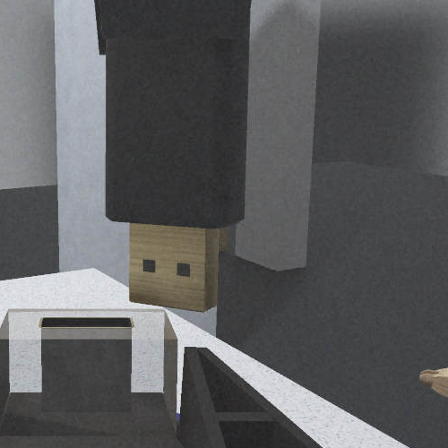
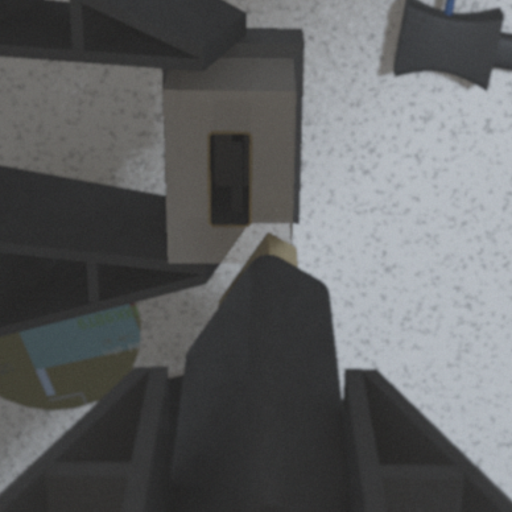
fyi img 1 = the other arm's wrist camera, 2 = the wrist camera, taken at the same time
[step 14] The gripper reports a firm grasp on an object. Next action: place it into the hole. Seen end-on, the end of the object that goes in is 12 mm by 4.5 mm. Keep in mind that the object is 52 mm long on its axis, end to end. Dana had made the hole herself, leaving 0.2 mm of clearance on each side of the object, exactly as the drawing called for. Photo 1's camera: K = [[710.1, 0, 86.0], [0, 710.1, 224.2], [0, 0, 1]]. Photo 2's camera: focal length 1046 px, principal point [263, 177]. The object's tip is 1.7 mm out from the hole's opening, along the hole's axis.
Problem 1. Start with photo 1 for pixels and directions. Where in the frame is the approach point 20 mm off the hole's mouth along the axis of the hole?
[86, 178]
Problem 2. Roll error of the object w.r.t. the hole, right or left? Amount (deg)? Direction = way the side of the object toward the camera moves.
left, 32°
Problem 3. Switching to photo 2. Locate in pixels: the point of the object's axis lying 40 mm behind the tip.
[255, 487]
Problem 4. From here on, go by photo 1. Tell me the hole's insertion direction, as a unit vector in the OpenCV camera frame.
[0.00, 0.99, 0.13]
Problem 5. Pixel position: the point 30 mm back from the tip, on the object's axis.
[175, 91]
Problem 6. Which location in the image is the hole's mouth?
[86, 322]
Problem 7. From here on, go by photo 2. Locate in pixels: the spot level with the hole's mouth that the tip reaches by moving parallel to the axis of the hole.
[257, 268]
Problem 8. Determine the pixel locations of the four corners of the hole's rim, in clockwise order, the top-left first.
[209, 133], [249, 133], [249, 225], [210, 224]
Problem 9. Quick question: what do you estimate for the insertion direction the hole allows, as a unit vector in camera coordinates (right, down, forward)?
[0.00, -0.40, 0.92]
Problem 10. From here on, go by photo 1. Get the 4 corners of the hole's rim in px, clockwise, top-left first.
[43, 318], [129, 318], [132, 327], [40, 327]
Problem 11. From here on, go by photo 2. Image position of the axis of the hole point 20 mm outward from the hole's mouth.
[224, 256]
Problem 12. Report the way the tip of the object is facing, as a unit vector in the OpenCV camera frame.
[0.00, -0.40, 0.92]
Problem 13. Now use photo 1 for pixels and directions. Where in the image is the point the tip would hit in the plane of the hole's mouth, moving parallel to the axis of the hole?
[172, 316]
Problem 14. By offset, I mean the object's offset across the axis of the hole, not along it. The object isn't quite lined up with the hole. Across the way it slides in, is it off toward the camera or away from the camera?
away
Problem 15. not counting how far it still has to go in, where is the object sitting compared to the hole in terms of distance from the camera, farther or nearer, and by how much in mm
farther, 4.3 mm
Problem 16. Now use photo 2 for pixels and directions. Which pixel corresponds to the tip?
[257, 274]
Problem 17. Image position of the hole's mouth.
[229, 180]
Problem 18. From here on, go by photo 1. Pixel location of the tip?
[172, 304]
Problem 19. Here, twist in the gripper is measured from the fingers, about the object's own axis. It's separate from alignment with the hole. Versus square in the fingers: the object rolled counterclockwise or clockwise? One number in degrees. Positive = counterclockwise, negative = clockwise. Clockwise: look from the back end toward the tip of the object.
-32
